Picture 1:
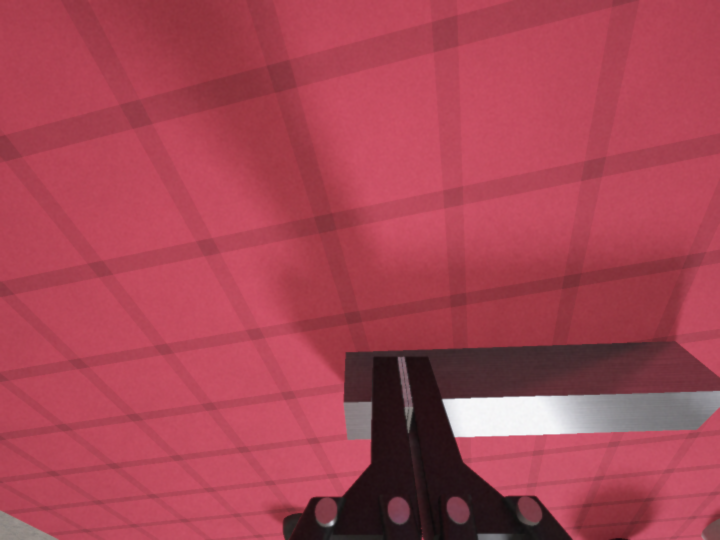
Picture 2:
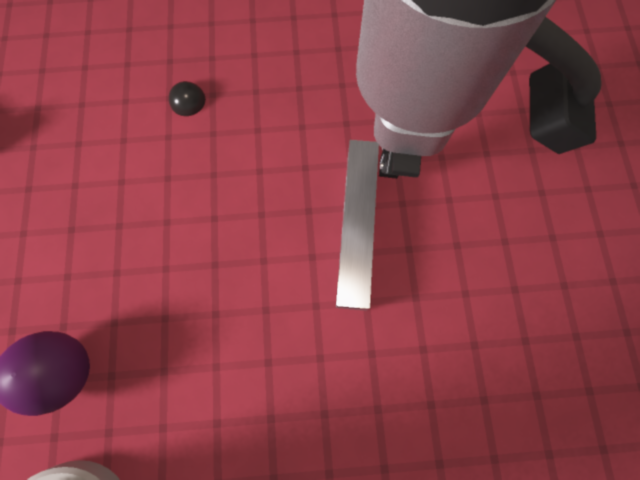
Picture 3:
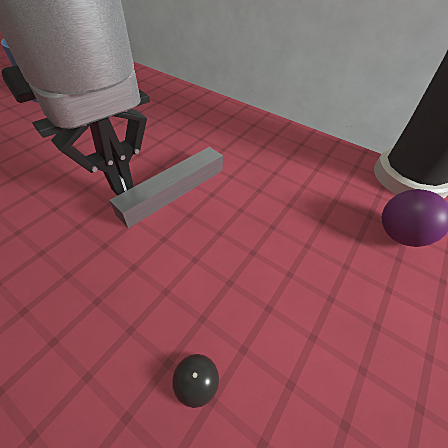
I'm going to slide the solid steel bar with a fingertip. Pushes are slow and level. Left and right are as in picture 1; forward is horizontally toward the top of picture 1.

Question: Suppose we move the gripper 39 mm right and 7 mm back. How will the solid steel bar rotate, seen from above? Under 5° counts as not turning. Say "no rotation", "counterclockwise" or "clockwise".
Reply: no rotation

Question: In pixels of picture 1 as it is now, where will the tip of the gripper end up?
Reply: (506, 383)

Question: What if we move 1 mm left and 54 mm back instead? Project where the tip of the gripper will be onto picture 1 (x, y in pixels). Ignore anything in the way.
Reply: (389, 452)
